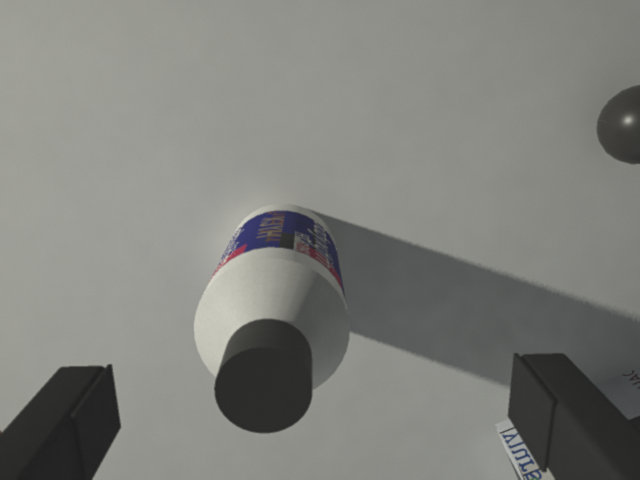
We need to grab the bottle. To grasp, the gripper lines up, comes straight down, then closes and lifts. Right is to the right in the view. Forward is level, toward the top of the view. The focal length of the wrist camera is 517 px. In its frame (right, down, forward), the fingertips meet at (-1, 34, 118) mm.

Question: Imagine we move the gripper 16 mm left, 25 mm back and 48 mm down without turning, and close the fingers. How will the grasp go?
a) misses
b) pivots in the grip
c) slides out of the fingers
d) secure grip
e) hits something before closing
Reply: d

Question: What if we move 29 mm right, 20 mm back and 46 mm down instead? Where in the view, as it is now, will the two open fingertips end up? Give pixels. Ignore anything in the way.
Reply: (262, 367) and (537, 360)

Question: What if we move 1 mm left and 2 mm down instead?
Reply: (113, 391) and (501, 381)
